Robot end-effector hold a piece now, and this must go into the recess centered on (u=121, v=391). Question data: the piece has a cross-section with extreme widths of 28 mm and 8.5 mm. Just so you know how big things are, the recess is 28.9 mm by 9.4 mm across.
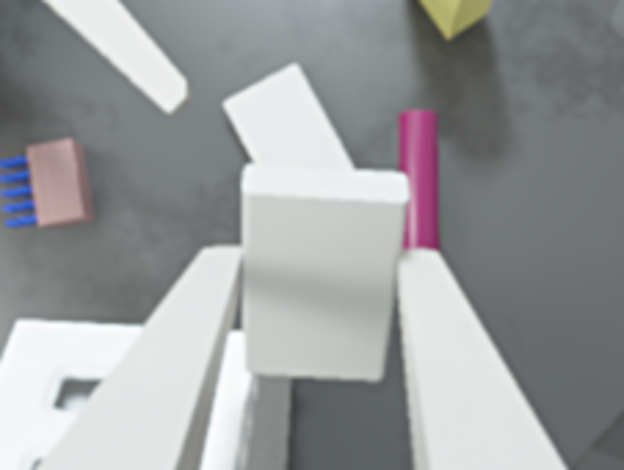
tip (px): (313, 361)
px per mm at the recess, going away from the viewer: 3.9
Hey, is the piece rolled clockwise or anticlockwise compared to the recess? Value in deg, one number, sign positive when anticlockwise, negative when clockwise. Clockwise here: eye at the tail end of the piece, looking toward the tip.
+3
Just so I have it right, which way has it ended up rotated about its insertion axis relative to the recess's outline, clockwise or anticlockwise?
Anticlockwise
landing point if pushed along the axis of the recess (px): (314, 394)
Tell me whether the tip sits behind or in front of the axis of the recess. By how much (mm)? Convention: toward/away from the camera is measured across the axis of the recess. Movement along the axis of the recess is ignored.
10.2 mm in front
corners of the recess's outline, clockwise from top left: (60, 369), (192, 376), (184, 414), (47, 406)
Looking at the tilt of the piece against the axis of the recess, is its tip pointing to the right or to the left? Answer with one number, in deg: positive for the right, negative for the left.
-6
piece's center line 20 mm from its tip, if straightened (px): (311, 298)
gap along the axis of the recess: 12.0 mm
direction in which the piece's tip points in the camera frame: [-0.07, 0.78, 0.62]
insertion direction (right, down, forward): [-0.01, 0.67, 0.74]
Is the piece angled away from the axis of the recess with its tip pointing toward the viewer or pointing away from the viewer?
toward
